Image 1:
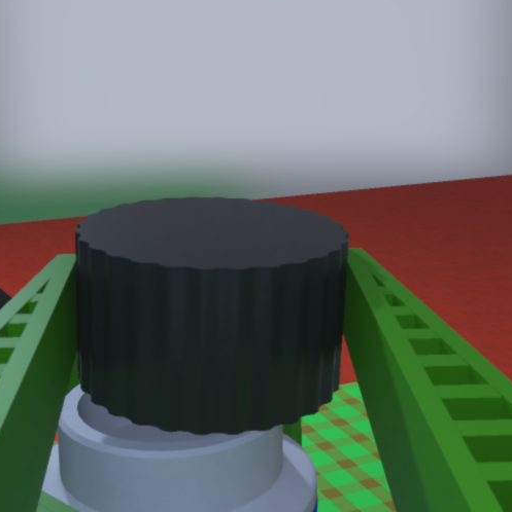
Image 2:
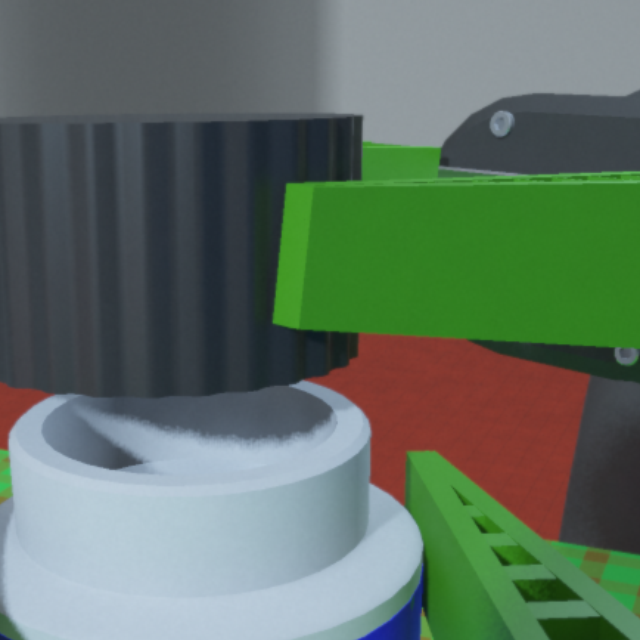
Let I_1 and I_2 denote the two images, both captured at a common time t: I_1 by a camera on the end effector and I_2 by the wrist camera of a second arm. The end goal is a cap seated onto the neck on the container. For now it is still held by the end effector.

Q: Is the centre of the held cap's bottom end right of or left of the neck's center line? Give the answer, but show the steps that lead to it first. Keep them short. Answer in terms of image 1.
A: Leading end at (209, 370), neck at (170, 400)
Gap along the axis ≈ 7.6 mm
Pushed straight on, it lands at (209, 404)
Its miss has a component of 39.5 px right
Scale that way ≈ 4.74 px/mm
Offset = 39.5 / 4.74 = 8.3 mm
Answer: Right
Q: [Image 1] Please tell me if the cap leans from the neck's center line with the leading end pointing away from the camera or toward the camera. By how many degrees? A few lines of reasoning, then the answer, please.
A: If it were straight, the cap would be seen about 68° from end-on
It's seen about 65° from end-on
Its tail end leans 68 - 65 = 3° toward the camera, so its leading end points away from the camera
Answer: Away, 3 degrees
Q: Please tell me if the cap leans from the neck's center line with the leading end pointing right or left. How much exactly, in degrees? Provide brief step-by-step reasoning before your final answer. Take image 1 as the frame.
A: Leading end at (209, 370)
30 mm back along its center line: (212, 231)
If it were straight, that would be at (206, 229)
The difference has a component of 6.0 px right
At about 4.99 px/mm, that's 6.0 / 4.99 = 1.2 mm
Its tail end leans asin(1.2 / 30) = 2° that way, so its leading end points left
Answer: Left, 2 degrees
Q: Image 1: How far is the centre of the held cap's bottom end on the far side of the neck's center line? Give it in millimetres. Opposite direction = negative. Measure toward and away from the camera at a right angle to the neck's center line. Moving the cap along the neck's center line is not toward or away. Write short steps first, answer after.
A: Image 1: leading end at (209, 370), neck at (170, 400)
Image 2: leading end at (160, 349), neck at (189, 419)
Let g be the gap along the axis, d the offset away from image 1's camera, and s the offset to the right in image 1
s ≈ 8.3 mm
In image 1 it looks 5.8 mm out along the axis: 0.92 g + 0.4 d - 0.01 s = 5.8
In image 2 it looks -3.6 mm across the axis (right is positive): -0.74 d - 0.67 s = -3.6
Solving: g = 7.5 mm, d = -2.7 mm
Answer: -2.7
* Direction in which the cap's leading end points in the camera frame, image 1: [-0.02, 0.97, 0.24]
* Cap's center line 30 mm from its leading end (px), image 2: (155, 123)
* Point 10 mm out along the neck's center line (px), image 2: (187, 347)
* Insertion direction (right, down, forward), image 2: [0.02, 0.94, 0.33]
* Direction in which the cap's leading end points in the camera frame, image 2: [0.01, 0.96, 0.26]
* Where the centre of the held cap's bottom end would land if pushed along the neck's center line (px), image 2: (162, 401)
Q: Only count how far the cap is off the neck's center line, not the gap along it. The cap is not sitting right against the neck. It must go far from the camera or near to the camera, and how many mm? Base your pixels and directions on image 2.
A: Near to the camera, by 8.0 mm.
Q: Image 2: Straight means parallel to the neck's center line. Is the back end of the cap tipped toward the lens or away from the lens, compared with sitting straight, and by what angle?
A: Away from the lens, 4°
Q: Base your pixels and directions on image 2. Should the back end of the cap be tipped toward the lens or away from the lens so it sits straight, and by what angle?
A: Toward the lens, 4°
